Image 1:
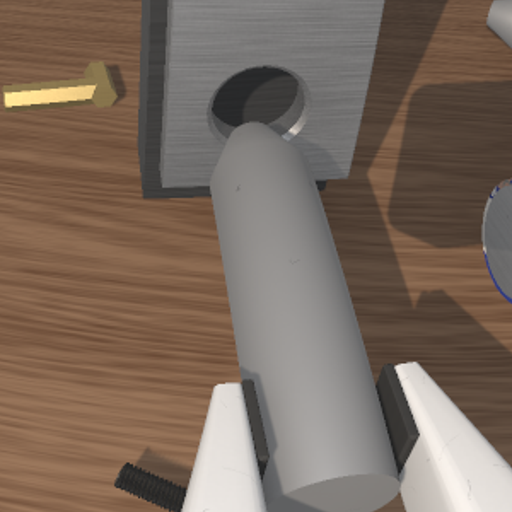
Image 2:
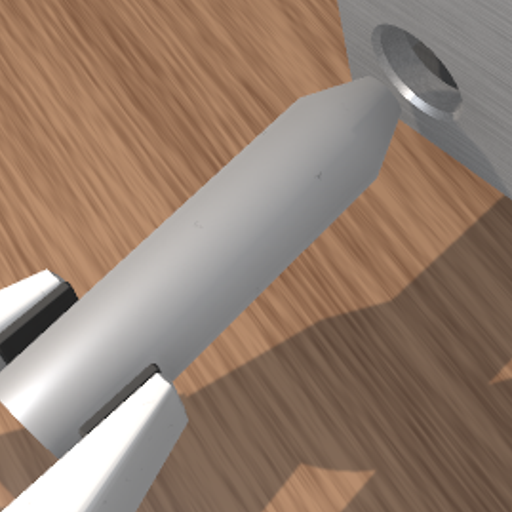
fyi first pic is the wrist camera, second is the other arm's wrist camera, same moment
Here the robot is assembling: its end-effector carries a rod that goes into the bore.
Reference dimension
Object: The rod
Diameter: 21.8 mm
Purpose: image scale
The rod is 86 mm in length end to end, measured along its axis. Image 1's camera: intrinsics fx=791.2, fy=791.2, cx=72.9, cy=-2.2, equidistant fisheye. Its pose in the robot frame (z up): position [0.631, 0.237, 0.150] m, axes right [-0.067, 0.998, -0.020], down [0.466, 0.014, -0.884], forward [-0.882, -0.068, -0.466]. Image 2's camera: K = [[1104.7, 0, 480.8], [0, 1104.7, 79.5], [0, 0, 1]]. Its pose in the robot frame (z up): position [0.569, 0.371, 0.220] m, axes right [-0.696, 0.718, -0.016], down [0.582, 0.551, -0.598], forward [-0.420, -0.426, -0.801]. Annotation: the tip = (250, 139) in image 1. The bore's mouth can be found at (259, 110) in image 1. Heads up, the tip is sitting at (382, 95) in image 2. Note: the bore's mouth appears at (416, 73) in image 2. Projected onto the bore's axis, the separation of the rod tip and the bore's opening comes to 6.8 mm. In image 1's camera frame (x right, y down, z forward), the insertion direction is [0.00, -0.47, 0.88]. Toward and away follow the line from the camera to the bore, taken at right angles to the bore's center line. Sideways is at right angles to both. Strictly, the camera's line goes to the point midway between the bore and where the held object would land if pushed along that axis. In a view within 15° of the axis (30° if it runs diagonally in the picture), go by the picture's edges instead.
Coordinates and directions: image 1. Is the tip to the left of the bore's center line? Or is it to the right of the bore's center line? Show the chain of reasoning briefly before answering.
Tip at (250, 139), bore at (259, 110)
Gap along the axis ≈ 6.8 mm
Pushed straight in, it lands at (245, 121)
Its miss has a component of 17.0 px to the left
Scale that way ≈ 4.34 px/mm
Offset = 17.0 / 4.34 = 3.9 mm
Answer: Left
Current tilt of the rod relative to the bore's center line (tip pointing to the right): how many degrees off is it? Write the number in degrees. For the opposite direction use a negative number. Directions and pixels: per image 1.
2
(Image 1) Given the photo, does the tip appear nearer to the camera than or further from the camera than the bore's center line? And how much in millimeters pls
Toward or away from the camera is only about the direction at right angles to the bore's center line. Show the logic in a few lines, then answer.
Image 1: tip at (250, 139), bore at (259, 110)
Image 2: tip at (382, 95), bore at (416, 73)
Let g be the gap along the axis, d the offset away from image 1's camera, and s the offset to the right in image 1
s ≈ -3.9 mm
In image 1 it looks 5.5 mm out along the axis: 0.62 g + 0.79 d + 0.01 s = 5.5
In image 2 it looks 7.9 mm out along the axis: 0.91 g + 0.27 d - 0.31 s = 7.9
Solving: g = 6.9 mm, d = 1.6 mm
Answer: Further, 1.6 mm
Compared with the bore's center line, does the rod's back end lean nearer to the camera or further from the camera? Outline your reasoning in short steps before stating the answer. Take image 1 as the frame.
If it were straight, the rod would be seen about 40° from end-on
It's seen about 43° from end-on
Its back end leans 43 - 40 = 3° further from the camera, so its tip points nearer to the camera
Answer: Further
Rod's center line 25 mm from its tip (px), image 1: (270, 221)
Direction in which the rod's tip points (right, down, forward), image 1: [0.01, -0.52, 0.85]
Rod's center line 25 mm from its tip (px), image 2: (293, 181)
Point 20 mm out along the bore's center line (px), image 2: (346, 137)
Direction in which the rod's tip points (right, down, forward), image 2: [0.65, -0.65, 0.39]
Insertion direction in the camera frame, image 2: [0.65, -0.62, 0.45]
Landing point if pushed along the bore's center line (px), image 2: (406, 74)
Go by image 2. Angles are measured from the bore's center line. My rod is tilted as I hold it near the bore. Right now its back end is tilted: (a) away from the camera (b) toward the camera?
a
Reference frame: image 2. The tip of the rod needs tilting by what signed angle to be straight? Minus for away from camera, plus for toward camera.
-3°
